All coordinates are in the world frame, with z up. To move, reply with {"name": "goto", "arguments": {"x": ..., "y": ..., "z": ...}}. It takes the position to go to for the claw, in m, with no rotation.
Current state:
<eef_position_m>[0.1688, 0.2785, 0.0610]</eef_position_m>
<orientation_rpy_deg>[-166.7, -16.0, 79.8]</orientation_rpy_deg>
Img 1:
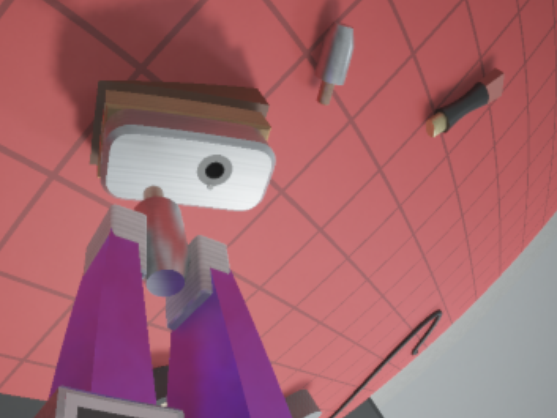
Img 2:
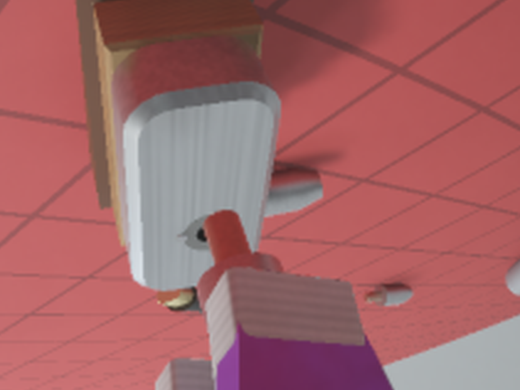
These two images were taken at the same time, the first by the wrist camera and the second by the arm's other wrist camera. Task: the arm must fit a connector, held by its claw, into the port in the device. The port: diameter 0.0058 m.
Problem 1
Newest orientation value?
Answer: [-166.7, -16.0, 79.8]
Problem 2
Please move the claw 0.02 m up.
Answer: {"name": "goto", "arguments": {"x": 0.1688, "y": 0.2785, "z": 0.0810}}
